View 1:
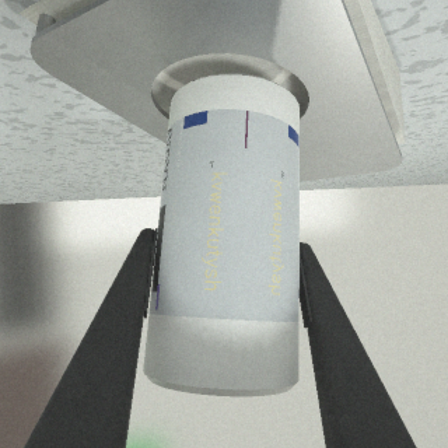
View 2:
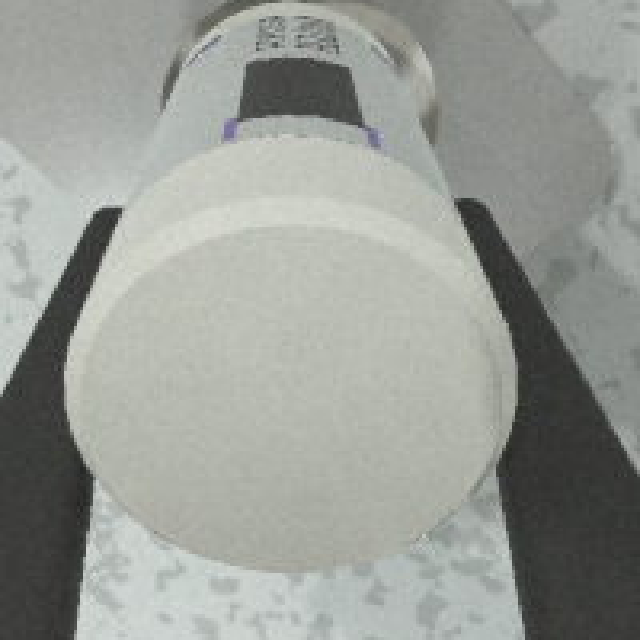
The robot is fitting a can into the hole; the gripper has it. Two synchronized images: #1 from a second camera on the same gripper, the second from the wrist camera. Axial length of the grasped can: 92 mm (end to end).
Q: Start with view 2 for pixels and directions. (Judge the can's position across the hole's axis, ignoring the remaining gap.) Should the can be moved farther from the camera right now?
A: Yes

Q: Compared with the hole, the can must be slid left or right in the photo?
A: Right

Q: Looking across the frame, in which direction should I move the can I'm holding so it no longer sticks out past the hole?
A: To the right.
